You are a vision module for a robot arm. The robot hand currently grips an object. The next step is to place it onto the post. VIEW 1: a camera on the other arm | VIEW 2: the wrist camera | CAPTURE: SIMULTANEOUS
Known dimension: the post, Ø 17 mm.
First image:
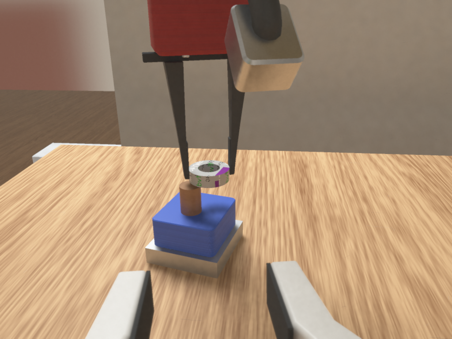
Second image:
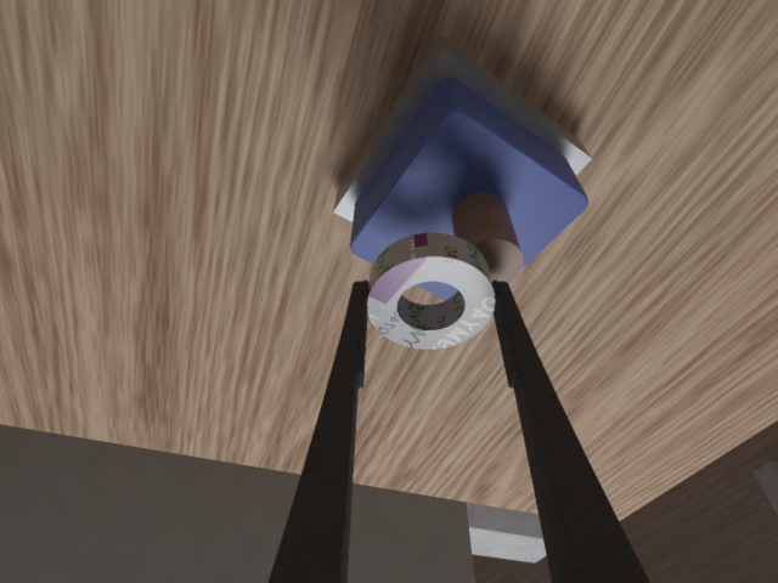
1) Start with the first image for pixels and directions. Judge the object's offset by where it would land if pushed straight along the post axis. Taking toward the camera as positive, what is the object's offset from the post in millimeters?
-7 mm

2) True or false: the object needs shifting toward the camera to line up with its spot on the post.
True

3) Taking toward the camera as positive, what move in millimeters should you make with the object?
7 mm

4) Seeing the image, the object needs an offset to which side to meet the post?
The left

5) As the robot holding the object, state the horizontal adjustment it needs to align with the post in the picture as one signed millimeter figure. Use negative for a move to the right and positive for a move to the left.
+15 mm

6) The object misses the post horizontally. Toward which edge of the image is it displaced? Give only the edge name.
right
